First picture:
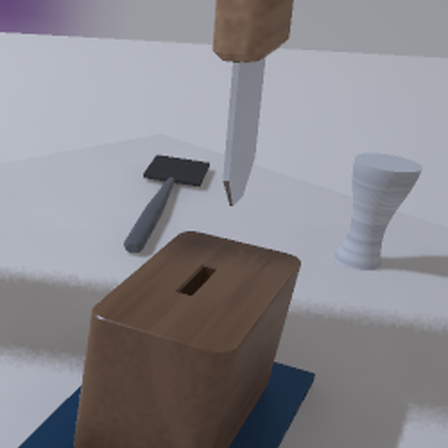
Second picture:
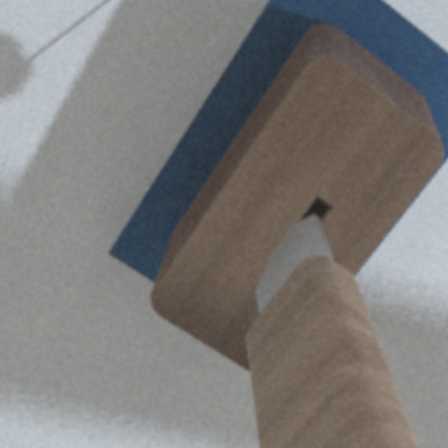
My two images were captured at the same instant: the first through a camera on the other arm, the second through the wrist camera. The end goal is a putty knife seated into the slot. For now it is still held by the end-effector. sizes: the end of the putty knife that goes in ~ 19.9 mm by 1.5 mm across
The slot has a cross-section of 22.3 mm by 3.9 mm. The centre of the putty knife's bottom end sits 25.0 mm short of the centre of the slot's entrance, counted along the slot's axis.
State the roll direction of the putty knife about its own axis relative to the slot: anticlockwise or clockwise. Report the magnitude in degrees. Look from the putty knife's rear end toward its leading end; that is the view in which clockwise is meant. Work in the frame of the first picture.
clockwise, 2 deg

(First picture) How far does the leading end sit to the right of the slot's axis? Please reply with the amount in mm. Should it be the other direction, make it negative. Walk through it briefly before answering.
Leading end at (236, 201), slot at (198, 279)
Gap along the axis ≈ 25.0 mm
Pushed straight in, it lands at (215, 293)
Its miss has a component of 20.3 px to the right
Scale that way ≈ 3.8 px/mm
Offset = 20.3 / 3.8 = 5.3 mm
Final answer: 5.3

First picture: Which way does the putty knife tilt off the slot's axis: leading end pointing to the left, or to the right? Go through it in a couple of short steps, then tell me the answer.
Leading end at (236, 201)
30 mm back along its center line: (248, 71)
If it were straight, that would be at (265, 71)
The difference has a component of 16.1 px to the left
At about 4.5 px/mm, that's 16.1 / 4.5 = 3.6 mm
Its rear end leans asin(3.6 / 30) = 7° that way, so its leading end points to the right
Final answer: right

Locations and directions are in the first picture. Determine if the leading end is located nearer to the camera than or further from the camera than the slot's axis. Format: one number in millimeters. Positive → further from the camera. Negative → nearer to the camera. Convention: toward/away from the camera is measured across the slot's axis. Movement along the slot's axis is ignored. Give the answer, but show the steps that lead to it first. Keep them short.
The first picture: leading end at (236, 201), slot at (198, 279)
The second picture: leading end at (283, 240), slot at (296, 240)
Let g be the gap along the axis, d the offset away from the first picture's camera, and s the offset to the right in the first picture
s ≈ 5.3 mm
In the first picture it looks 20.2 mm out along the axis: 0.93 g + 0.38 d = 20.2
In the second picture it looks 0.3 mm out along the axis: 0.35 g + 0.89 d - 0.29 s = 0.3
Solving: g = 24.9 mm, d = -7.7 mm
Final answer: -7.7

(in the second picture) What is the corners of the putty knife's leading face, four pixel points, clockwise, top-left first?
(292, 224), (295, 226), (274, 255), (271, 253)

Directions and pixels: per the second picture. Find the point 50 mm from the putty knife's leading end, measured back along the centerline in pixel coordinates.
(310, 351)

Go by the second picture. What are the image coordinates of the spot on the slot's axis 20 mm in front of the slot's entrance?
(294, 272)

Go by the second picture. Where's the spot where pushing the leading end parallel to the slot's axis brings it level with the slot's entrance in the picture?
(287, 201)

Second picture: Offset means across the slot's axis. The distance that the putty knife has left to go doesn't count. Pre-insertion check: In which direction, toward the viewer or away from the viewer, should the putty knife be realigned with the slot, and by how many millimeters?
Away from the viewer, 9.0 mm

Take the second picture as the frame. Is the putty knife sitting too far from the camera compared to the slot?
No
